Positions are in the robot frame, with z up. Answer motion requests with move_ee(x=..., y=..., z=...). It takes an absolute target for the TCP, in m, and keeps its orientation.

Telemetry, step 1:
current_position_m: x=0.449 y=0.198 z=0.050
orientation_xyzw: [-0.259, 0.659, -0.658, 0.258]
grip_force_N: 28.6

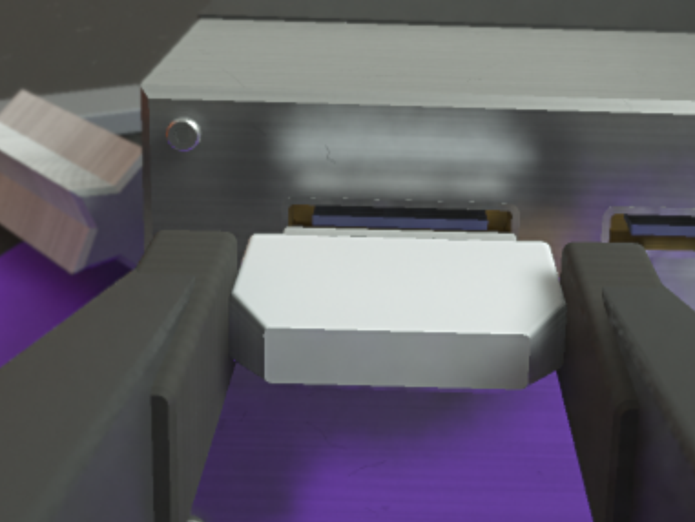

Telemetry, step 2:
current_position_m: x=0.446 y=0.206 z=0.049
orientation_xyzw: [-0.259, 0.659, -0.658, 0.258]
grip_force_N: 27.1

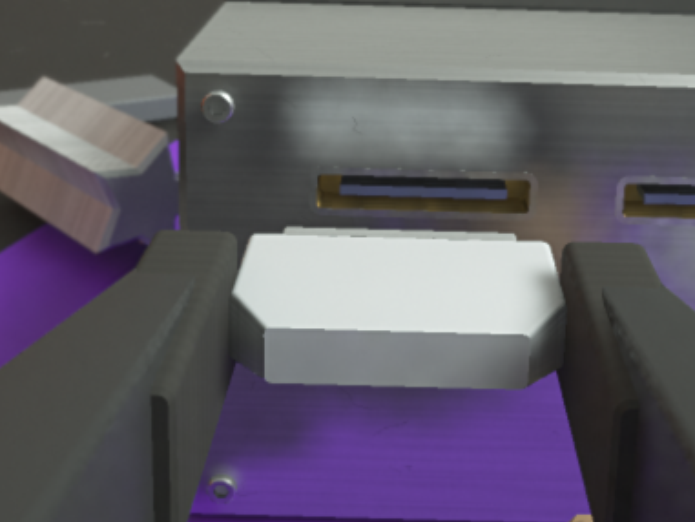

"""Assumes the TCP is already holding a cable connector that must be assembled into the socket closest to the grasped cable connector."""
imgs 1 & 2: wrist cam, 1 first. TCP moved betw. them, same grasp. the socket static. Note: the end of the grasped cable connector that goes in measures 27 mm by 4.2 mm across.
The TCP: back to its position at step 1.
move_ee(x=0.449, y=0.198, z=0.050)
